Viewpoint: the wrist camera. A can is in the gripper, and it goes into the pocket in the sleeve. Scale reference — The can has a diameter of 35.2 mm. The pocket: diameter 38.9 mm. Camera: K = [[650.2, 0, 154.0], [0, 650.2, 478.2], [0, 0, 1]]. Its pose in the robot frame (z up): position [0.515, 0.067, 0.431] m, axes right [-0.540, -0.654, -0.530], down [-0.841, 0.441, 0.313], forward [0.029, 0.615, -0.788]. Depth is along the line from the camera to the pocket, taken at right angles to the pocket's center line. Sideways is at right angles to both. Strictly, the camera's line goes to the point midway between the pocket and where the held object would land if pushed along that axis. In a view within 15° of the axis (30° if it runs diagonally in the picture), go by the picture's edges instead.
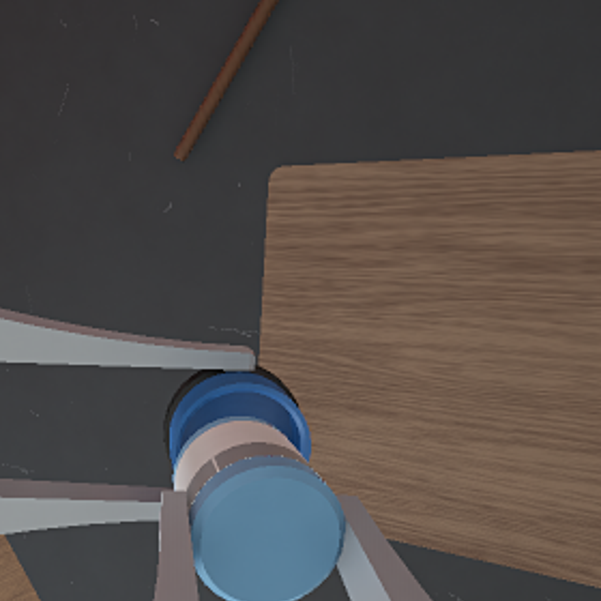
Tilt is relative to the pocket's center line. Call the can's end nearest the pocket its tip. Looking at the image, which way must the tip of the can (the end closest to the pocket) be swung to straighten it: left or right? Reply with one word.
right
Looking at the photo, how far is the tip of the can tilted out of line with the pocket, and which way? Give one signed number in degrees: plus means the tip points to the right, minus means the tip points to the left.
-2.8°
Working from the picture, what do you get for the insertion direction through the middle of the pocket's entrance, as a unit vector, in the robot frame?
[0.35, 0.42, -0.84]
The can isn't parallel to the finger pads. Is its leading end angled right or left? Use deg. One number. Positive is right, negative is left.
-2.7
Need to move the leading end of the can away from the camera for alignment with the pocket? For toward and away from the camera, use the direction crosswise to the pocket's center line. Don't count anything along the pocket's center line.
Yes
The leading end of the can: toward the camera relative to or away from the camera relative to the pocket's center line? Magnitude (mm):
Toward, 4 mm
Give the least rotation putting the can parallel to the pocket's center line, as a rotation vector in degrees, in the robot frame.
[-2, 1, 0]
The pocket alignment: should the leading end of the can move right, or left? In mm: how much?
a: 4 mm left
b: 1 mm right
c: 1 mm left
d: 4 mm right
d
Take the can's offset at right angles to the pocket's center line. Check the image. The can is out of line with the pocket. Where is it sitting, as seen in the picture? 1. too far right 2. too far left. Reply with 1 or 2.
2
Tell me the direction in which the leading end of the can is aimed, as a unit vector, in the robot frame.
[0.37, 0.46, -0.81]
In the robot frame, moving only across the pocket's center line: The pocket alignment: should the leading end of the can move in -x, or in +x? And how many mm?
-x, 5 mm
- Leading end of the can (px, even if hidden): (234, 474)
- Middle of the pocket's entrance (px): (241, 451)
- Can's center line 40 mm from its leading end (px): (267, 537)
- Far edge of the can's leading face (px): (253, 519)
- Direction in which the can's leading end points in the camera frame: [-0.07, -0.36, 0.93]
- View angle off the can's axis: 23.5°
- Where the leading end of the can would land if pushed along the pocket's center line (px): (223, 446)
